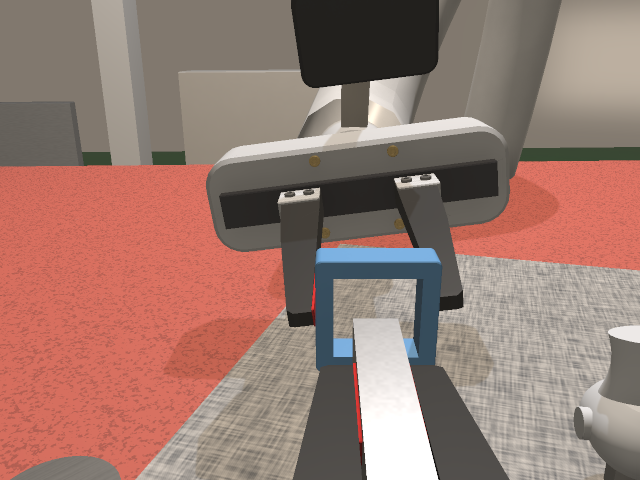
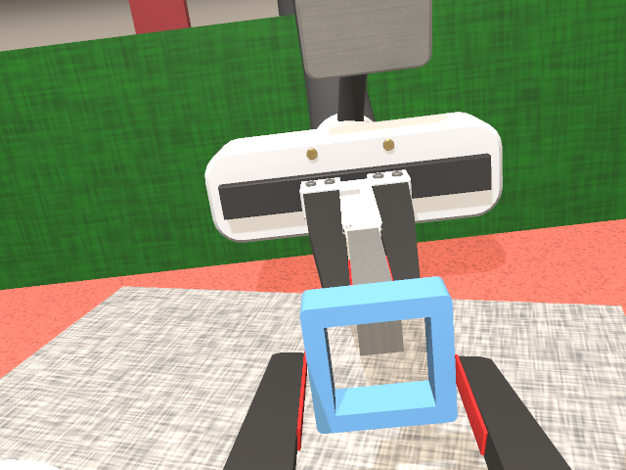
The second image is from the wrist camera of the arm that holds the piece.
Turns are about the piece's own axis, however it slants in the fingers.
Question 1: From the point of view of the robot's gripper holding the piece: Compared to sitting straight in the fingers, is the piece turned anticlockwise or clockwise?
Anticlockwise
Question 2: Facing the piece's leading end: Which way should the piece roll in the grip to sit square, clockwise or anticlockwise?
Anticlockwise
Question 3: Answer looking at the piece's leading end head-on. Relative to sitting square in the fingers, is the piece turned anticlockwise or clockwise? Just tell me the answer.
Clockwise
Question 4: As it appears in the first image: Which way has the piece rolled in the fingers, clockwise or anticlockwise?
Clockwise
